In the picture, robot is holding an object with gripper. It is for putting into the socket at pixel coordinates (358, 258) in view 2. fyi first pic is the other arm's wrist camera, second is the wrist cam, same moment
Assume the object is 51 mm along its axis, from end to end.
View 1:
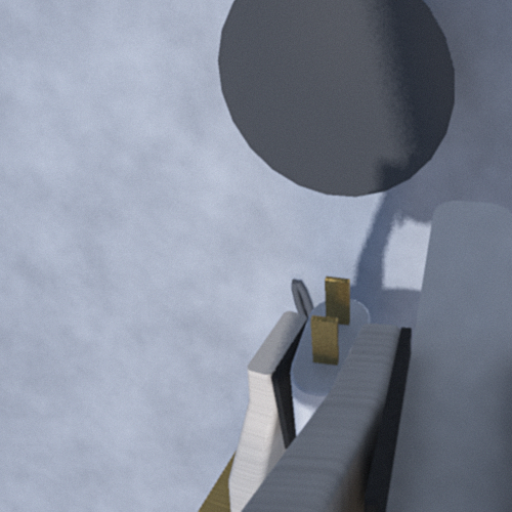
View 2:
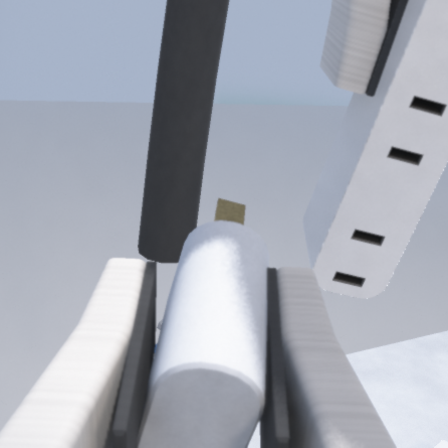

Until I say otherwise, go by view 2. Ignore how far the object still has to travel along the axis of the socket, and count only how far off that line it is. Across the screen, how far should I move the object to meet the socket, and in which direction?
29.9 mm to the right
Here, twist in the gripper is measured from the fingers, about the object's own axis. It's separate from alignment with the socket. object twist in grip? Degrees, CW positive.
+12°
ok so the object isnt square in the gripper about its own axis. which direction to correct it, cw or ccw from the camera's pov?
ccw
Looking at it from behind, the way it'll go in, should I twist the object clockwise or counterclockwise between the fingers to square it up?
counterclockwise
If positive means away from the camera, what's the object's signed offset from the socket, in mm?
-16.2 mm
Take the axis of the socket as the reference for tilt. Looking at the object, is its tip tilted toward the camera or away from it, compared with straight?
toward
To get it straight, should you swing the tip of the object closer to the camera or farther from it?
farther
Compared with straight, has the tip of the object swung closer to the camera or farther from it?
closer
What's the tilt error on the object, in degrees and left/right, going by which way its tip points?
5° right
